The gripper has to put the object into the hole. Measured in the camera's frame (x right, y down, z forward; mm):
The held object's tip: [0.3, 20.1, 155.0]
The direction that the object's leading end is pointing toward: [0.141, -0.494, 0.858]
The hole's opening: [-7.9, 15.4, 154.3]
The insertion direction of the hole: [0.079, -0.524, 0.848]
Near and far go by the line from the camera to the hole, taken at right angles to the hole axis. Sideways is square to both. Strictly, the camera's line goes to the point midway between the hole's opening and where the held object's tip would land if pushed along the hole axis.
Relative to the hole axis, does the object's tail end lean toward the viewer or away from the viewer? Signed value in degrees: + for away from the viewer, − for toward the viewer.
-1

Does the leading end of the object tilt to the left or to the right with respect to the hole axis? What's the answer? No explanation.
right

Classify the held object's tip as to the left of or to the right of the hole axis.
right

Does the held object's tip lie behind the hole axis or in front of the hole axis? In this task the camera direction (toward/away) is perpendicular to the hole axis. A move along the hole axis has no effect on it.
behind
